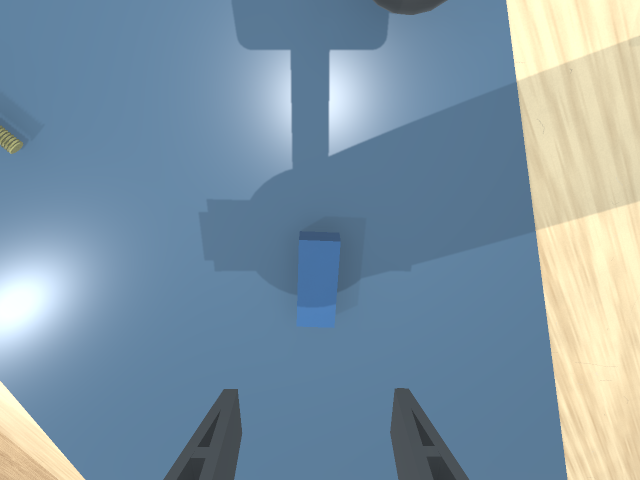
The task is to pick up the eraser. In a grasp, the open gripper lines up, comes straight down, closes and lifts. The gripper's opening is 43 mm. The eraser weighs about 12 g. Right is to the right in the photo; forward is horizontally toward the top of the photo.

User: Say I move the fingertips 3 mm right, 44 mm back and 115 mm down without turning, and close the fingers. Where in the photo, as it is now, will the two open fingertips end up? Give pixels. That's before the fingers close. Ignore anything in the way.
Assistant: (284, 311) and (357, 311)

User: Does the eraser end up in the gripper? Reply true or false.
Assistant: true
